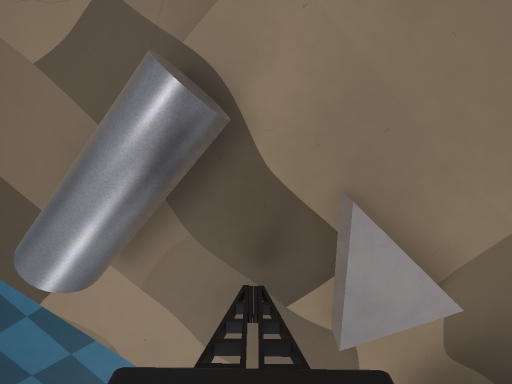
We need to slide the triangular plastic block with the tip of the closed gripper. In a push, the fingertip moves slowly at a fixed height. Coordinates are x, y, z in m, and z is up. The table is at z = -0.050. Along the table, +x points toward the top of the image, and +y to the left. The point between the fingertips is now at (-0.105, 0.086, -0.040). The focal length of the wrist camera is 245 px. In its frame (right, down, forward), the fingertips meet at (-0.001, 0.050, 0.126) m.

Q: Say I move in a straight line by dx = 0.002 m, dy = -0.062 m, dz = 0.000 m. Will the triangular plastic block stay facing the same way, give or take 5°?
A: Yes

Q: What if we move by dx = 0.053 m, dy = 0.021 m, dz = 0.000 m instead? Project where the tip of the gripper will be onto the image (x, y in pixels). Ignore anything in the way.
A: (205, 192)

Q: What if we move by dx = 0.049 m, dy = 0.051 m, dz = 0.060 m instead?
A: (17, 295)

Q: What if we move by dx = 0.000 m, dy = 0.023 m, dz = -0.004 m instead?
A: (209, 283)
